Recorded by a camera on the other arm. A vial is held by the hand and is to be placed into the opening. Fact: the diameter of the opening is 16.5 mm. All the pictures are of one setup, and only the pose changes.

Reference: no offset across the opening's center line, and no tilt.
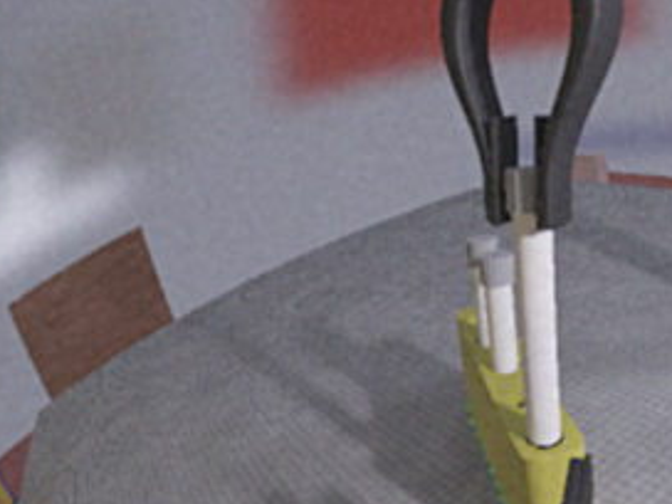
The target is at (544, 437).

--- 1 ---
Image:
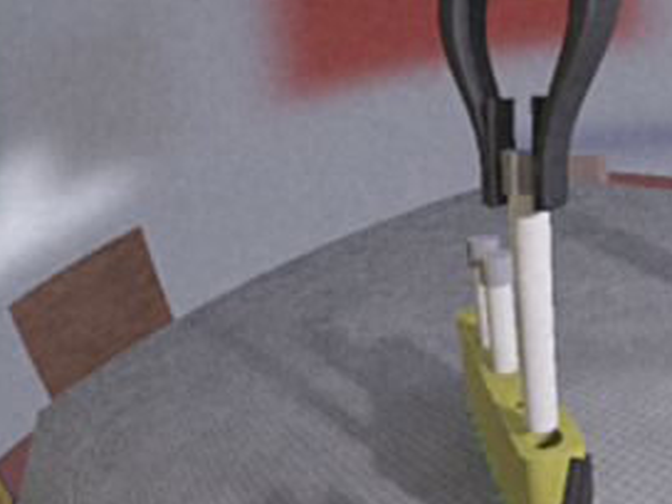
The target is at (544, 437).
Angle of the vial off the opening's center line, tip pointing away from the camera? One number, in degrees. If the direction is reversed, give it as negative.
0

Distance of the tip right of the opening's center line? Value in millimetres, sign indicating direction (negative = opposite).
-1.0

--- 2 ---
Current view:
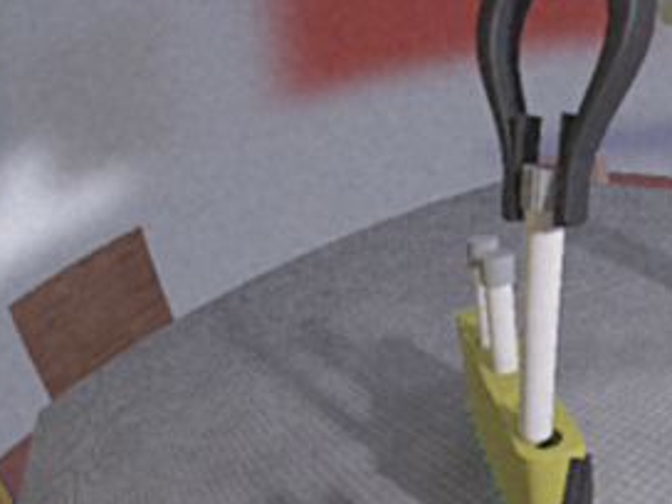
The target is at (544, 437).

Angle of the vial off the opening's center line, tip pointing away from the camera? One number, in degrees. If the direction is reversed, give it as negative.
2

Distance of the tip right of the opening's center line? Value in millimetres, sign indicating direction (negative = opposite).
-3.9

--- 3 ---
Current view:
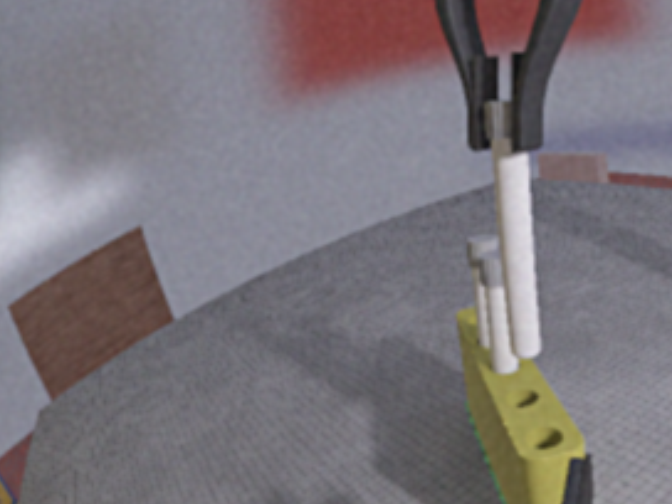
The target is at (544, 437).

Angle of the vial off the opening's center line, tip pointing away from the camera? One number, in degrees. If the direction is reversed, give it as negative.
2

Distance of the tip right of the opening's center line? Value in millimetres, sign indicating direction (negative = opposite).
-5.4

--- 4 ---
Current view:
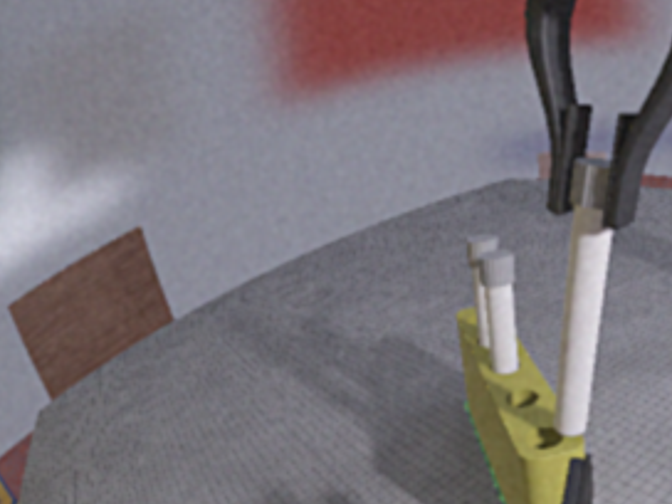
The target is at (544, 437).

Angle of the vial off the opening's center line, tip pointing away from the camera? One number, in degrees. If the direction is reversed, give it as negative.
4

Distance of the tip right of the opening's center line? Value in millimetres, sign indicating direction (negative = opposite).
11.0

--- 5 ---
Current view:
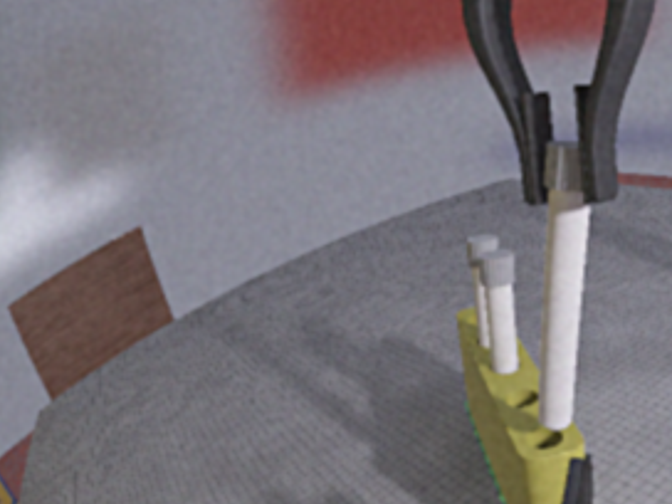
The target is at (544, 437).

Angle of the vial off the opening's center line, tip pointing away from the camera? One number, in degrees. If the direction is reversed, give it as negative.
4

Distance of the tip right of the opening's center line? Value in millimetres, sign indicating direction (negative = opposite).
4.7

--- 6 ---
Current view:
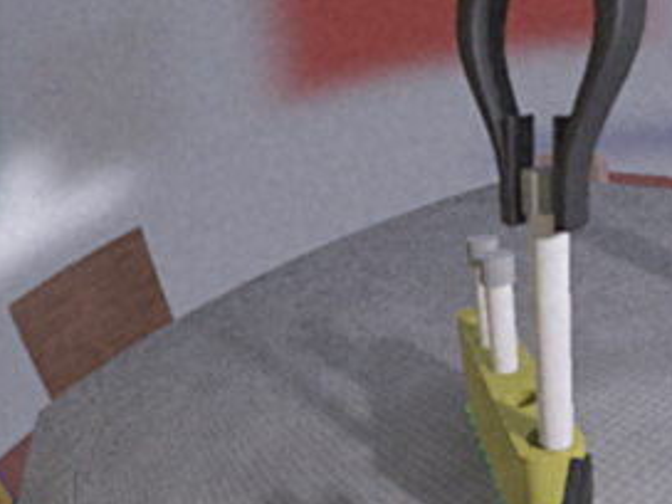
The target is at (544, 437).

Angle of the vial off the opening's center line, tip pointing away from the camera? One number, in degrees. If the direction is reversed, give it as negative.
0

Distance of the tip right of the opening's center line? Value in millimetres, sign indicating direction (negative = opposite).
4.9
